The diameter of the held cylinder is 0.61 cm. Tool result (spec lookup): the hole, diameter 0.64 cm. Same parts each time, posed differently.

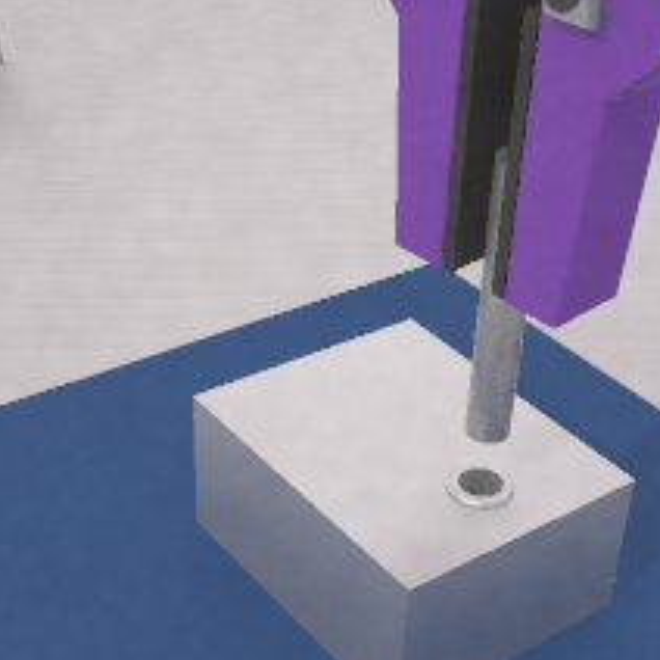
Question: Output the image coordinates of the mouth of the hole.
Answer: [480, 482]

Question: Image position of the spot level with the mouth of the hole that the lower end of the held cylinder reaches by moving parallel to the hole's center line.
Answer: [480, 482]

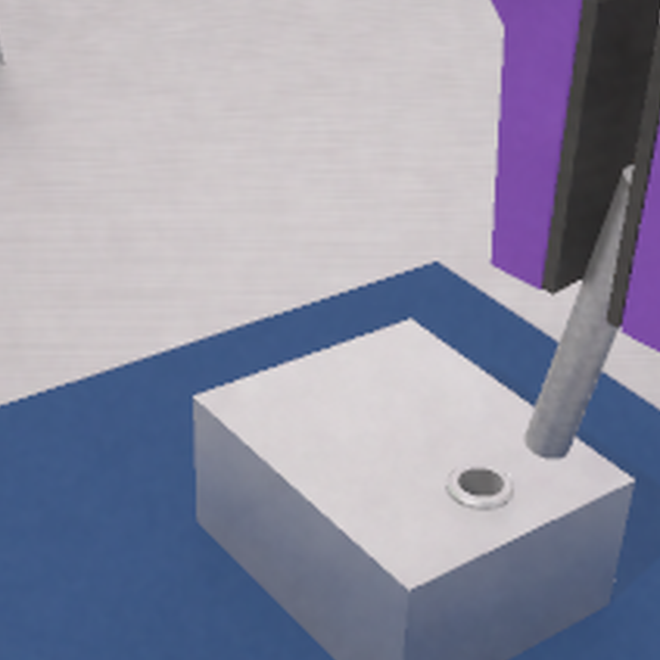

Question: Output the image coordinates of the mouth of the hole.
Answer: [480, 482]

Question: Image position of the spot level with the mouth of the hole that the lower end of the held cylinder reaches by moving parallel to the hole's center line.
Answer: [535, 516]

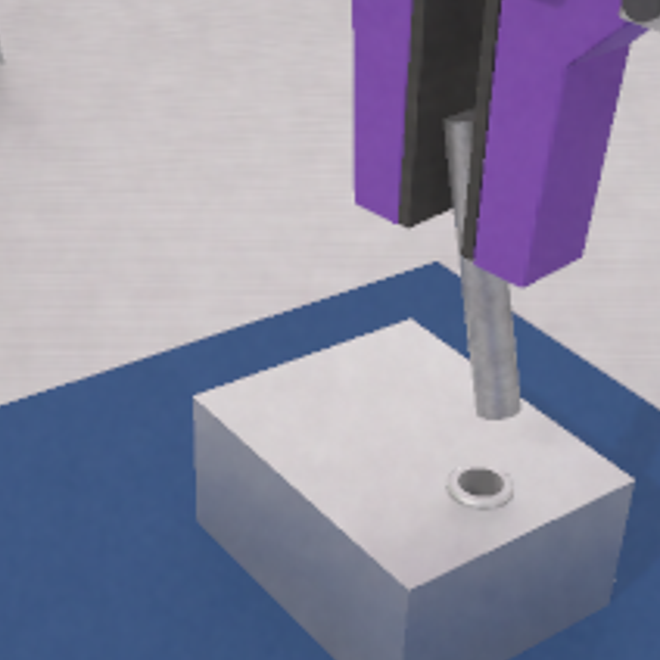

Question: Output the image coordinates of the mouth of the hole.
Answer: [480, 482]

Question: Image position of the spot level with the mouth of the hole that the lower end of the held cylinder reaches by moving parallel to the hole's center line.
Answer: [490, 471]

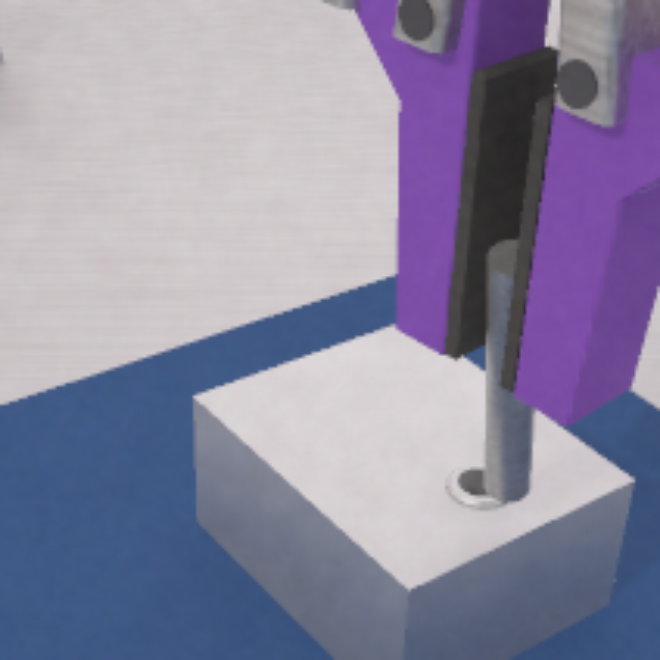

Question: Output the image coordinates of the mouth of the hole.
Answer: [480, 482]

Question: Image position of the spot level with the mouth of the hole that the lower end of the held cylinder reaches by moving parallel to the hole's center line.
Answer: [502, 517]

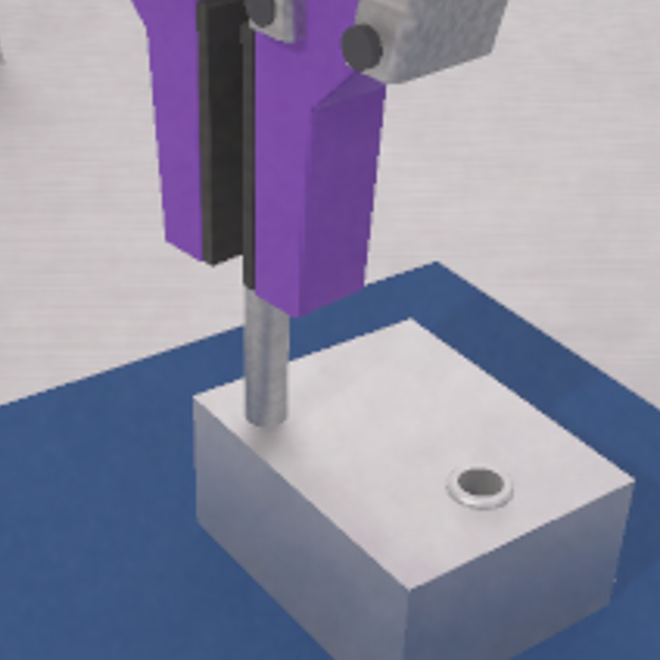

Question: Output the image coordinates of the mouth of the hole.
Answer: [480, 482]

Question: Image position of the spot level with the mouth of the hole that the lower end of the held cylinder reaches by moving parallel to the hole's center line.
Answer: [266, 419]

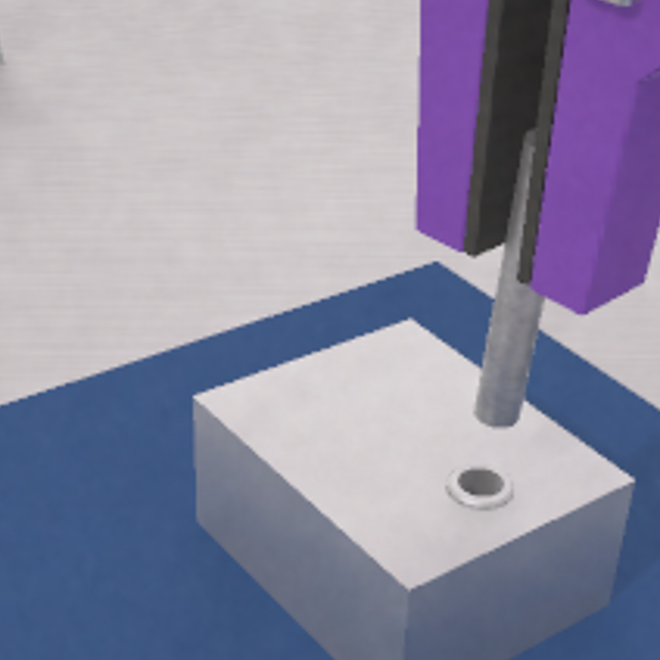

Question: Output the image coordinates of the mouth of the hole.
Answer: [480, 482]

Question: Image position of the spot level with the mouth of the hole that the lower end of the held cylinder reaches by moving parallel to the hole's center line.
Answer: [487, 486]
